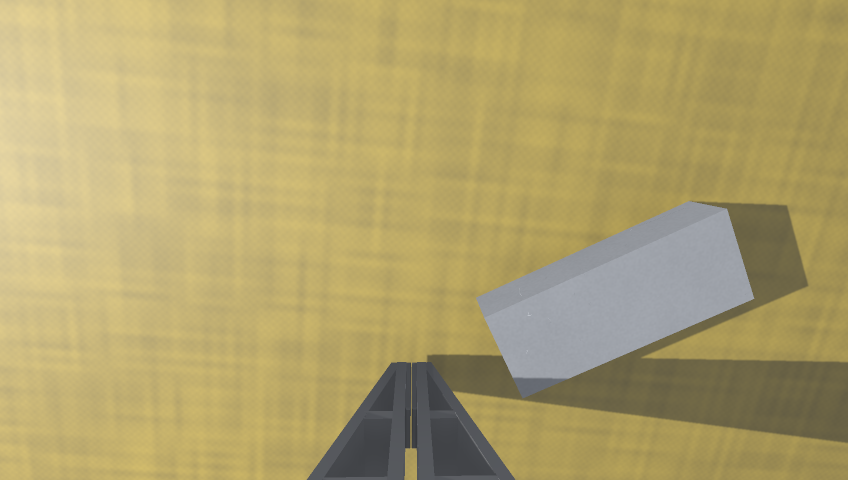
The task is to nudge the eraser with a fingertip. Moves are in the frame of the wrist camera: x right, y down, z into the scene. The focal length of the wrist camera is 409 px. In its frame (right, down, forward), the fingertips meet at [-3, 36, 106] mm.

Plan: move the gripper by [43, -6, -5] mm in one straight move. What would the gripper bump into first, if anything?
The eraser

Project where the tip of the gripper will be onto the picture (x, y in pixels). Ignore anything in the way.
[585, 362]
